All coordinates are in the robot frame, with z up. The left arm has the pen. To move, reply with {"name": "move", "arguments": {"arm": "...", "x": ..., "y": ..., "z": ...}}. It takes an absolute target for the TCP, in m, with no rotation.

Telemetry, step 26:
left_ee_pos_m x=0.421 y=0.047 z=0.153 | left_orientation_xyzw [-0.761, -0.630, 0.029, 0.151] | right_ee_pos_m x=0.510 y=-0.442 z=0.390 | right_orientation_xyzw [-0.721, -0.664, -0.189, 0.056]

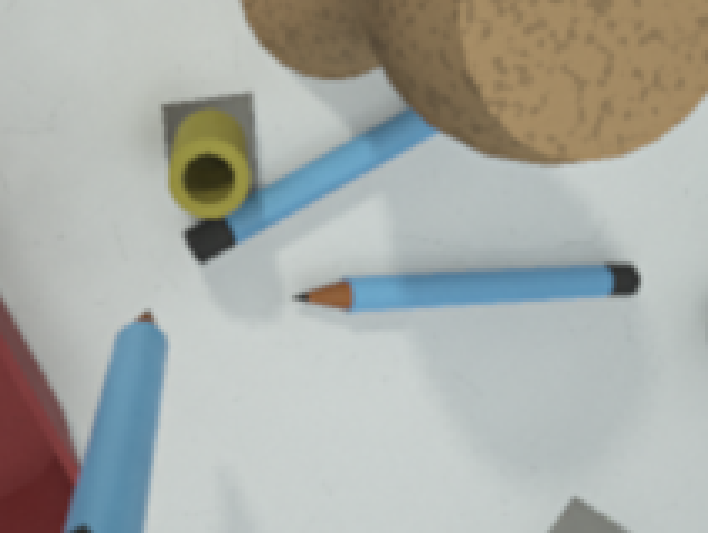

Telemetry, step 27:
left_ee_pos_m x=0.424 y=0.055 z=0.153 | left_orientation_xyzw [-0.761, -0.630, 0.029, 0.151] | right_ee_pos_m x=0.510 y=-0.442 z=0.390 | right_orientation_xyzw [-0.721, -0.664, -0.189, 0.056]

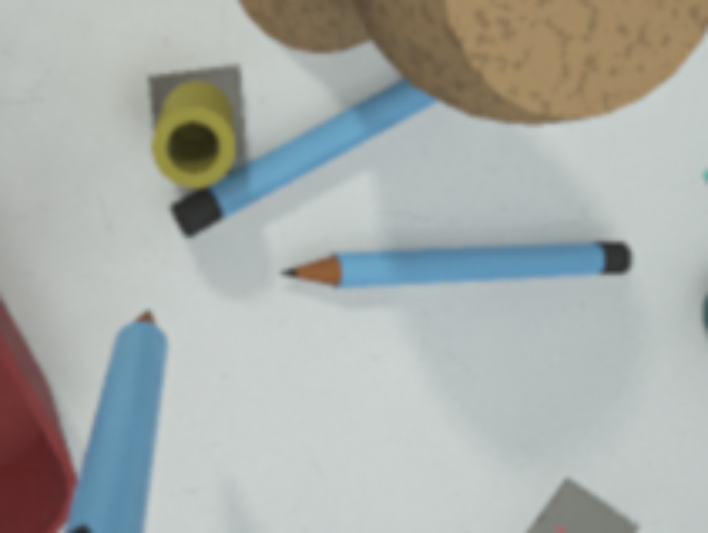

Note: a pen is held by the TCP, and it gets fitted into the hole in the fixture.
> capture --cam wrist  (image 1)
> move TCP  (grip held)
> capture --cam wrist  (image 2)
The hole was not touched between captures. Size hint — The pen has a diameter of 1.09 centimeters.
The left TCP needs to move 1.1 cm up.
{"name": "move", "arguments": {"arm": "left", "x": 0.424, "y": 0.055, "z": 0.164}}
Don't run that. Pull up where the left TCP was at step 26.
x=0.421 y=0.047 z=0.153
